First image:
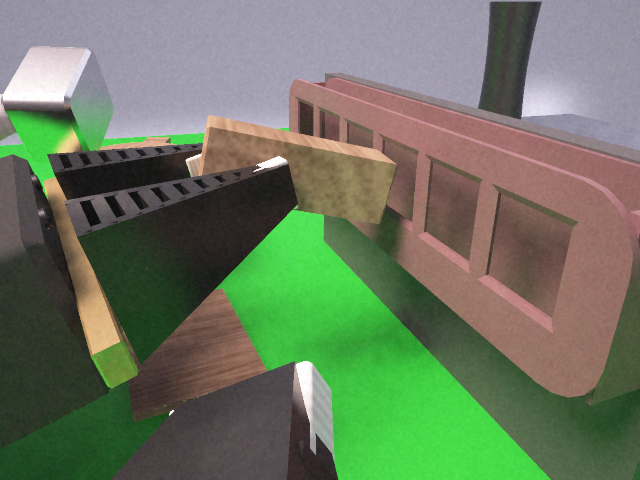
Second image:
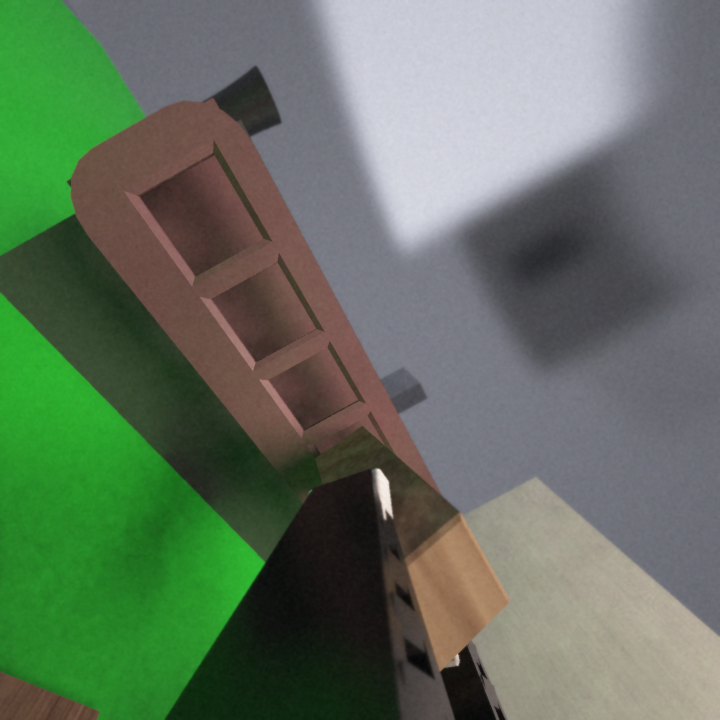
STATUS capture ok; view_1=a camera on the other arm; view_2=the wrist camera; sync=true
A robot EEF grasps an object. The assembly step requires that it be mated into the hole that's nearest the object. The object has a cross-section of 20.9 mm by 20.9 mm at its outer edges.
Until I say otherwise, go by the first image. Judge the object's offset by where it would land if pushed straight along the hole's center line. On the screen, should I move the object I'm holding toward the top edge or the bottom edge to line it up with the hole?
top
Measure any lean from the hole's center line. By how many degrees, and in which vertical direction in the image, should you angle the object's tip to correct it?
16° up
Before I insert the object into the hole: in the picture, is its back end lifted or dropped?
Lifted
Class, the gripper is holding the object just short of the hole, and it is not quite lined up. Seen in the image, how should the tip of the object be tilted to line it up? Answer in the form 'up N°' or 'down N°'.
up 16°
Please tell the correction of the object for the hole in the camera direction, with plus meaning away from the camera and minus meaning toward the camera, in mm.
-1.1 mm
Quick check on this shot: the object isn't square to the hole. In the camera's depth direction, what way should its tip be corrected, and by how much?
Away from the camera, 5°
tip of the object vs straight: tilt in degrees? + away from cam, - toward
-5°
